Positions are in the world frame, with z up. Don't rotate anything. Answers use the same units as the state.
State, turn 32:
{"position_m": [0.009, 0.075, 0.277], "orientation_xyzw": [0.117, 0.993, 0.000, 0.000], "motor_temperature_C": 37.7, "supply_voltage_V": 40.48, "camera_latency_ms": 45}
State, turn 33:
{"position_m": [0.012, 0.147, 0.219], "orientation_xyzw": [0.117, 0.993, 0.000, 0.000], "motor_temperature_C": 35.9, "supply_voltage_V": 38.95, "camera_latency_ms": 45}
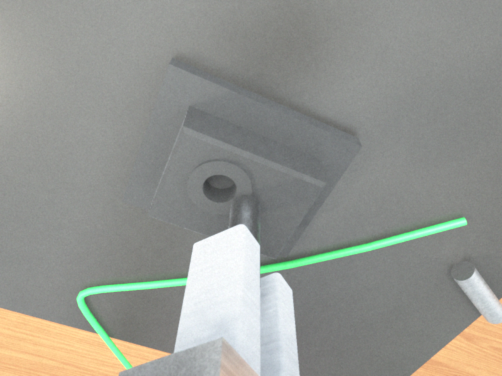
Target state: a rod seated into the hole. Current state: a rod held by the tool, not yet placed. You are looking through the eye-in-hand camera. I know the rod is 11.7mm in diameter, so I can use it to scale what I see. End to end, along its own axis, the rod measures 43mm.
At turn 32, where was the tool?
[0.009, 0.075, 0.277]

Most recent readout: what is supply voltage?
38.95 V

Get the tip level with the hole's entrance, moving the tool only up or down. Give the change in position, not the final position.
[0.000, 0.000, 0.000]
